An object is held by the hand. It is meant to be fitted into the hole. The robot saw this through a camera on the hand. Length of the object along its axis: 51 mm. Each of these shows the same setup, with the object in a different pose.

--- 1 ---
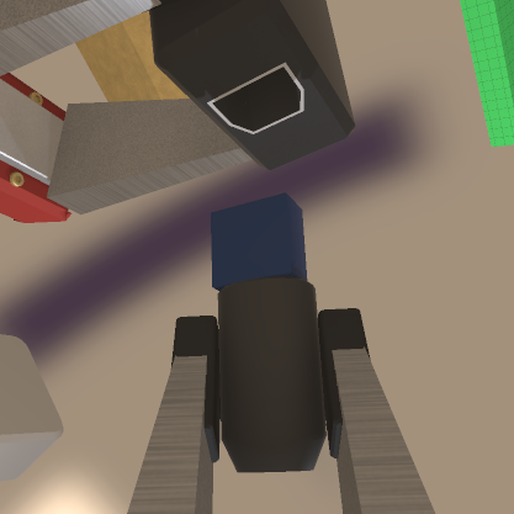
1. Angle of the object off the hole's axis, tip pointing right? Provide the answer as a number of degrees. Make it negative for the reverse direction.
+6
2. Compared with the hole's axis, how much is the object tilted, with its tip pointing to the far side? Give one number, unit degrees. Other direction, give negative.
-3
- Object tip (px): (262, 215)
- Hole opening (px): (262, 104)

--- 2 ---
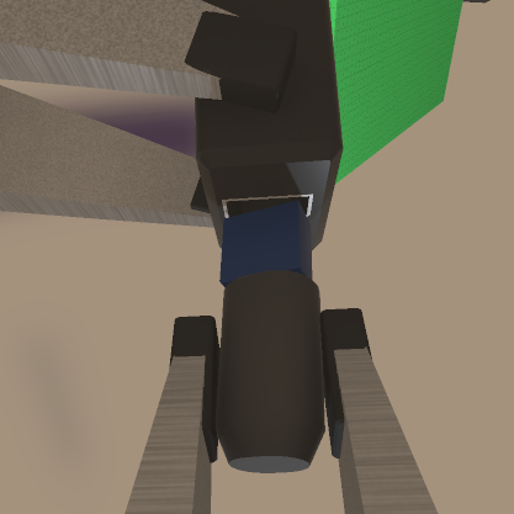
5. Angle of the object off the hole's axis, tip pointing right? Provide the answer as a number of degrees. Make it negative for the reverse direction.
+3
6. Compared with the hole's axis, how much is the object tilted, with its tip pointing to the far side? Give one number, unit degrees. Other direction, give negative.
+15
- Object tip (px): (271, 228)
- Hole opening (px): (267, 213)

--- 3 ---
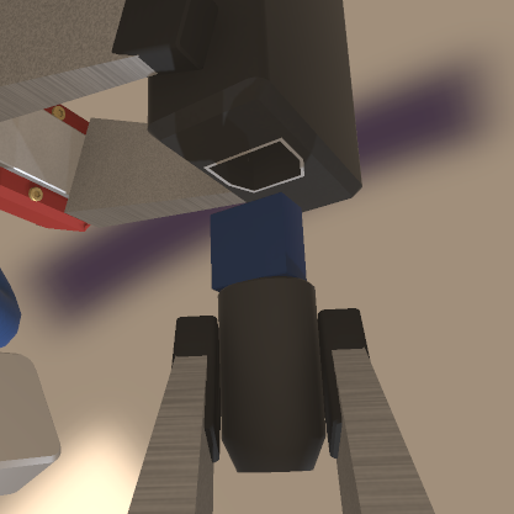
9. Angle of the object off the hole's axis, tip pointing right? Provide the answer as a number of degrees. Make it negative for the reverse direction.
0
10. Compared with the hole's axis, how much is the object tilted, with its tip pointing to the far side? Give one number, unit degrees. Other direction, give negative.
0
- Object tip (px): (262, 215)
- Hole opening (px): (260, 169)

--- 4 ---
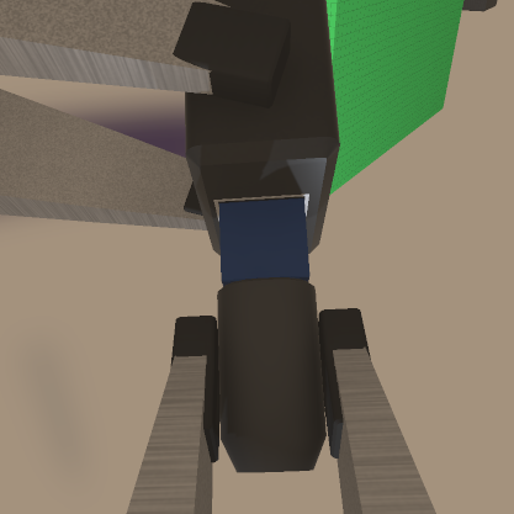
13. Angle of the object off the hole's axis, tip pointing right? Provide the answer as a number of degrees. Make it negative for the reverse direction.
0
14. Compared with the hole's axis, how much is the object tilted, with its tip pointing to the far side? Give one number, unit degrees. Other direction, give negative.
0
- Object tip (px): (262, 215)
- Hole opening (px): (262, 214)

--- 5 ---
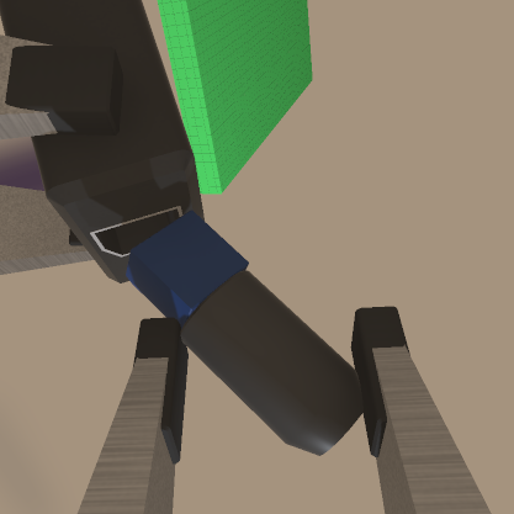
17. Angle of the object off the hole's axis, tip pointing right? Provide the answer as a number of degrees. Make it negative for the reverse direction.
-28
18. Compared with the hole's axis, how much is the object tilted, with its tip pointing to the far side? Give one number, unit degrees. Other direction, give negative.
0
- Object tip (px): (156, 249)
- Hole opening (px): (142, 234)

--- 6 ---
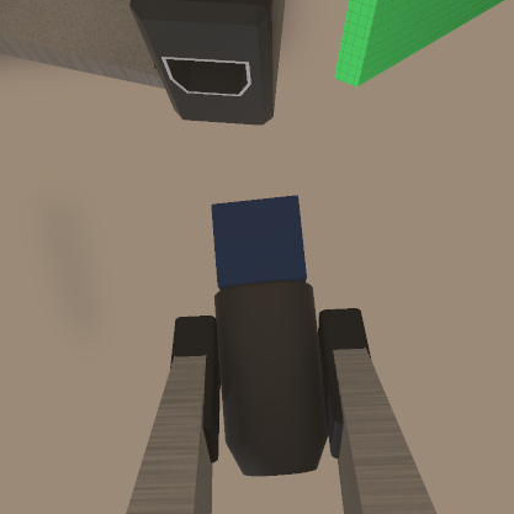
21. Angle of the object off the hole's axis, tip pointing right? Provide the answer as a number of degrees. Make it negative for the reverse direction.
-10
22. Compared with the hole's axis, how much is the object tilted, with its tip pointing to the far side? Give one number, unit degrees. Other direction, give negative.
+7
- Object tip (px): (255, 211)
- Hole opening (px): (209, 77)

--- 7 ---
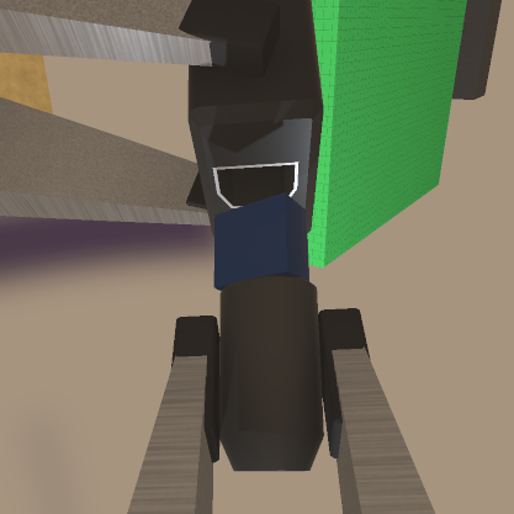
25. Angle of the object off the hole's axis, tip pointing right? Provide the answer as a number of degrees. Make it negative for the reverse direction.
+2
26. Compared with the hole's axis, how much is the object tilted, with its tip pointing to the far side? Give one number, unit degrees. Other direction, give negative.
-6
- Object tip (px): (266, 216)
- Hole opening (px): (256, 187)

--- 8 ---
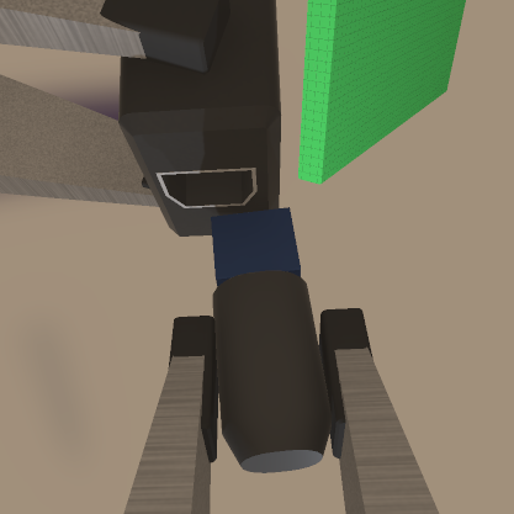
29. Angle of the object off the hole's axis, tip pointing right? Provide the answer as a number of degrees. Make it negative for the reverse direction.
-4
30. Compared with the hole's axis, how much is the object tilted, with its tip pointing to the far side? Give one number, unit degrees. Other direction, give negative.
+19
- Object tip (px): (252, 232)
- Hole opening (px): (210, 189)
